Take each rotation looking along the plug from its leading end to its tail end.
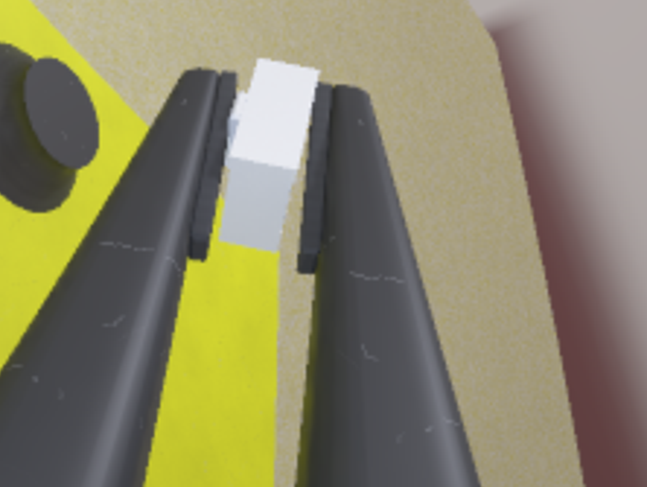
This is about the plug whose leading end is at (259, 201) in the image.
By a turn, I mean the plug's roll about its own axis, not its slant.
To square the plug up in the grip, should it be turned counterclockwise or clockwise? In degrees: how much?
clockwise, 4.8 degrees
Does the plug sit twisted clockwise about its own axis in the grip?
no
